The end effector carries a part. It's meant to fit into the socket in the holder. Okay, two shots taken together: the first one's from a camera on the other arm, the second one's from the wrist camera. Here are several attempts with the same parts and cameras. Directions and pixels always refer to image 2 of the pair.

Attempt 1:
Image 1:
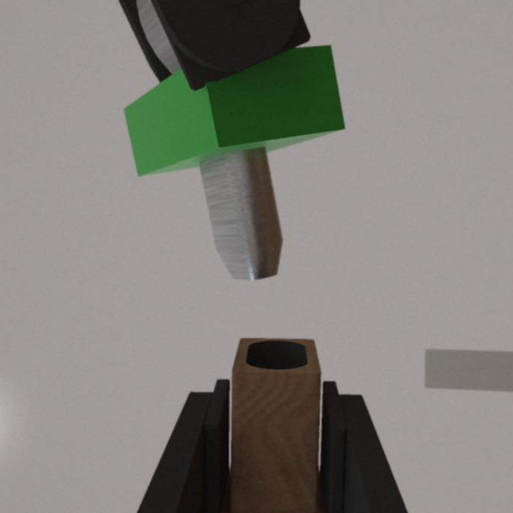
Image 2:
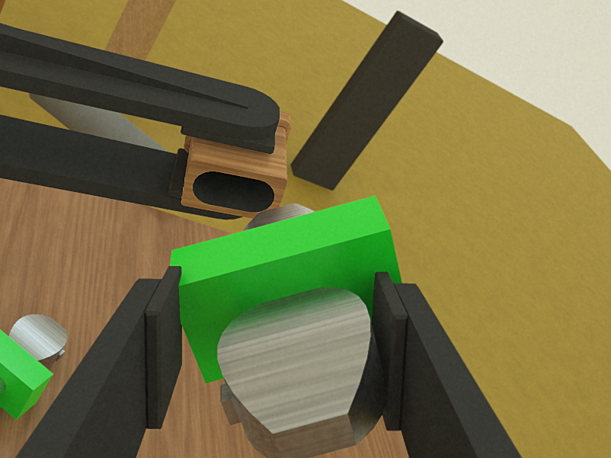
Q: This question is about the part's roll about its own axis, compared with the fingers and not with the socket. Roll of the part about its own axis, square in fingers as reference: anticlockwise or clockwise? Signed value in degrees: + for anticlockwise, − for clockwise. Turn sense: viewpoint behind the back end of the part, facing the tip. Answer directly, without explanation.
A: 16
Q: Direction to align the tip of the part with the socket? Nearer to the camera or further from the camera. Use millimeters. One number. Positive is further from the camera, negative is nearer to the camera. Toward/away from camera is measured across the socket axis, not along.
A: 2.0
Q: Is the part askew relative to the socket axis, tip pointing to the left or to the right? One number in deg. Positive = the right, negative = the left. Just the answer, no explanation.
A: -3
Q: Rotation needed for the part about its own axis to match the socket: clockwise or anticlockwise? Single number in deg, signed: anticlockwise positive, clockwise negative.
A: -29
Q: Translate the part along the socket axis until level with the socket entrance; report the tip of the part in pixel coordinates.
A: (278, 186)
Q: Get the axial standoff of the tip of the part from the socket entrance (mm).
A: 11.8 mm

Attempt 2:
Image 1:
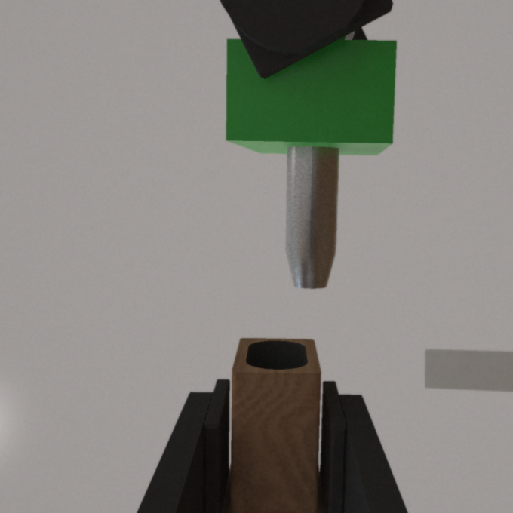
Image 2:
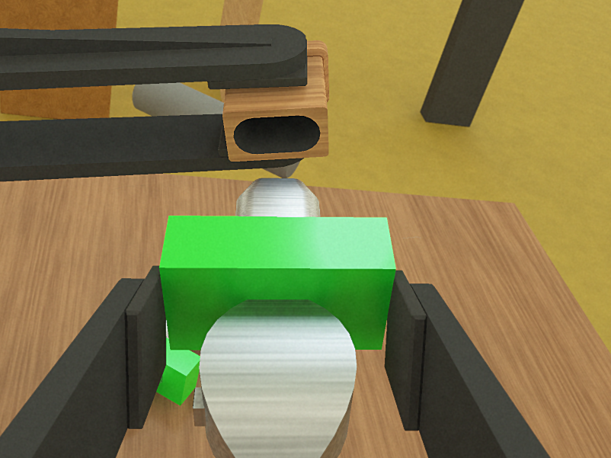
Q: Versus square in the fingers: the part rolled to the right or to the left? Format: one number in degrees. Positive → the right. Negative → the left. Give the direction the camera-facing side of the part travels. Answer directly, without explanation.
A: 0
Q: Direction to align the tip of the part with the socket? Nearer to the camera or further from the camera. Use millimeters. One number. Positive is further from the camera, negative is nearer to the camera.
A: -5.4
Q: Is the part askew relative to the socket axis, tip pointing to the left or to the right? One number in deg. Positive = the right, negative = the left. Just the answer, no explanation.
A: 0
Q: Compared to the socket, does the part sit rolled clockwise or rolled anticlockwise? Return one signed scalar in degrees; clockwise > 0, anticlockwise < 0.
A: 5
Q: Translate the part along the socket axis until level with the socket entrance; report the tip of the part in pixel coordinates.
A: (277, 154)
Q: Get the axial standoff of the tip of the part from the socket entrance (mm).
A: 12.2 mm
